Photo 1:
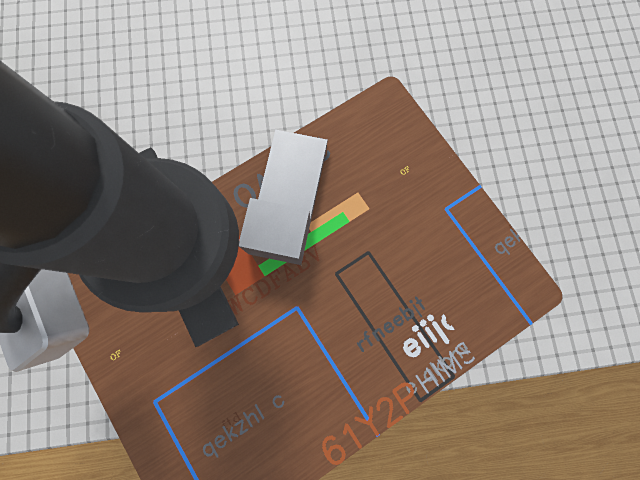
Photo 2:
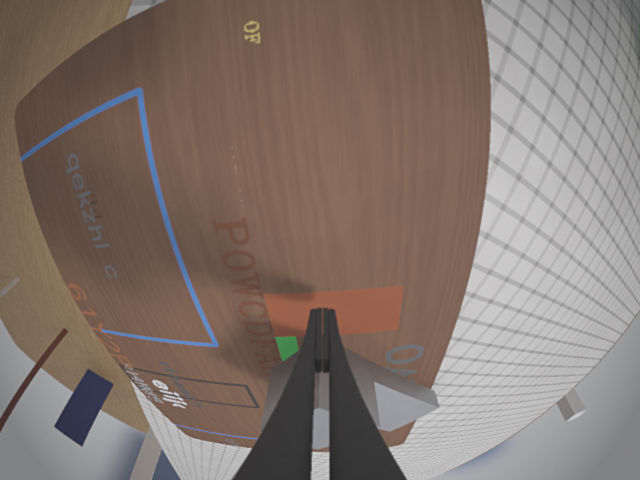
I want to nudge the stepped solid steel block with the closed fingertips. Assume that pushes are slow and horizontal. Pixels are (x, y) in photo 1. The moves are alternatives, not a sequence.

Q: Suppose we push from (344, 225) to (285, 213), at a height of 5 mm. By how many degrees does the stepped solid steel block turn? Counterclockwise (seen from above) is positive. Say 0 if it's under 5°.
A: 0

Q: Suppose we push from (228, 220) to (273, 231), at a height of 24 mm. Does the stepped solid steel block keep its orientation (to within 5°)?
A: No

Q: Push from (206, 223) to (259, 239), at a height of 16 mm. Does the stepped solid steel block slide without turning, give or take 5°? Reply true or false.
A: false
